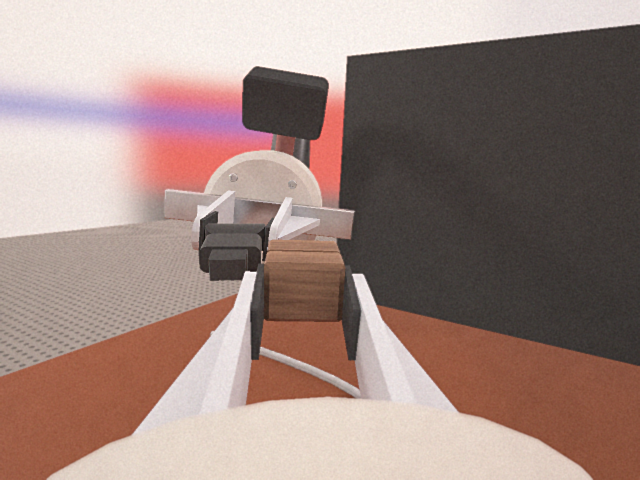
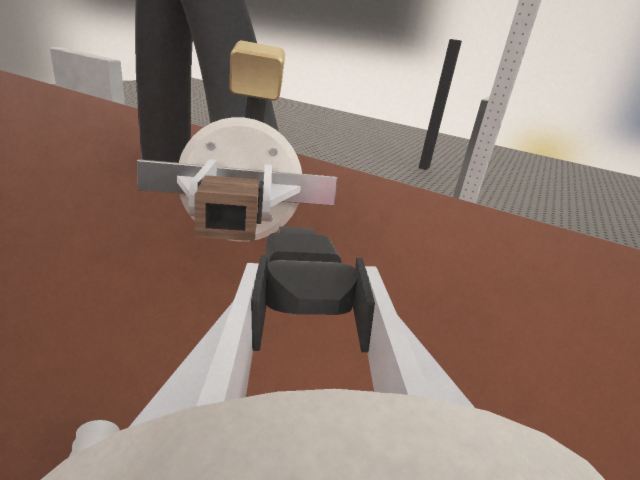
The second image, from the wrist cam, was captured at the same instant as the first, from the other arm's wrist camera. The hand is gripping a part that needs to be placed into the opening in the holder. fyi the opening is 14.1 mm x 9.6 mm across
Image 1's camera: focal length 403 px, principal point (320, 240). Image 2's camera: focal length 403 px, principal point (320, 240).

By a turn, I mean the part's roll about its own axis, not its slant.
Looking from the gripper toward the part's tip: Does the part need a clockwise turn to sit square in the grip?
No

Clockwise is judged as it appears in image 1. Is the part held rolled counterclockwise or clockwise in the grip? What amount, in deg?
Counterclockwise, 4 deg

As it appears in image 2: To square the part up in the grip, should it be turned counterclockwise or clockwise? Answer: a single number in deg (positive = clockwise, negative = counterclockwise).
-4
